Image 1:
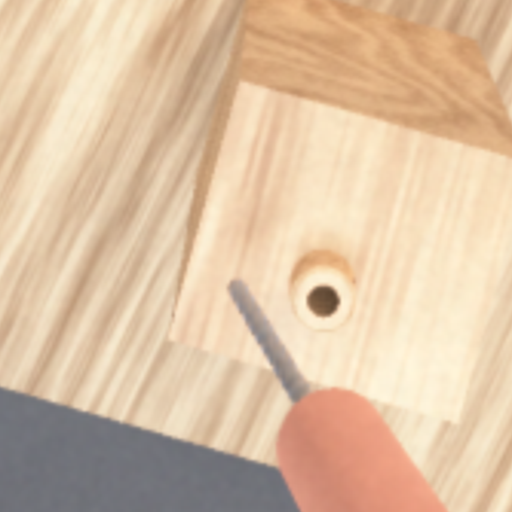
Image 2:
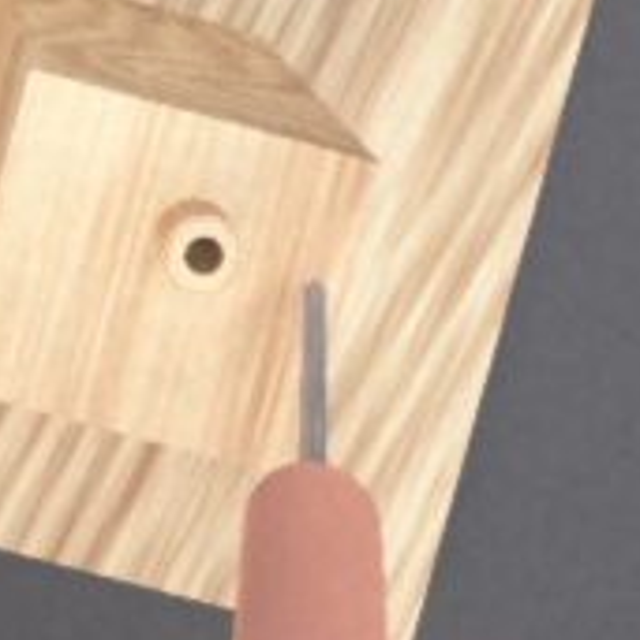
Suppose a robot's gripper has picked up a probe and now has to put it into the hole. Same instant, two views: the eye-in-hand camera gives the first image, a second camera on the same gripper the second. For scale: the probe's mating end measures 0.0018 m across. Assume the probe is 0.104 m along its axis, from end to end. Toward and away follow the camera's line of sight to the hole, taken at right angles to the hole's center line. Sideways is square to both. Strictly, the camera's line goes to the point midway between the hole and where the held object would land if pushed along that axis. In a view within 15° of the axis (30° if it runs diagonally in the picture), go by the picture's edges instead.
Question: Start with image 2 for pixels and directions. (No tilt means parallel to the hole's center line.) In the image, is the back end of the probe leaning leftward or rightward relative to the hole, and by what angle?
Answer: Leftward, 12°

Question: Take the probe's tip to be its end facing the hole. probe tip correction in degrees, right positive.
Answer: -12

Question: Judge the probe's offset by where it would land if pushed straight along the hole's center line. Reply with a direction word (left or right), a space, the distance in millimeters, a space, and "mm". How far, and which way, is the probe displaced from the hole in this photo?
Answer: right 6 mm

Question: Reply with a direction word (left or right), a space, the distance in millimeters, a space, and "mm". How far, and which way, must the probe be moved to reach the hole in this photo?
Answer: left 6 mm

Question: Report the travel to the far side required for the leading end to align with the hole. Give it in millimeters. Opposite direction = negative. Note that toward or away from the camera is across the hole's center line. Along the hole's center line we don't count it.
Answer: -6
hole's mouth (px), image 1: (323, 301)
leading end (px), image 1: (232, 280)
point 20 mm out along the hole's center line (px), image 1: (327, 388)
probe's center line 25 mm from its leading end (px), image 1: (286, 369)
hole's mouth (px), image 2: (204, 256)
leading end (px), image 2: (315, 280)
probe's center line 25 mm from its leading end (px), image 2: (313, 414)
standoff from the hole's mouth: 0 mm
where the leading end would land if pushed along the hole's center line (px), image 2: (314, 279)
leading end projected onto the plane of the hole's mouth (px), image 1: (232, 279)
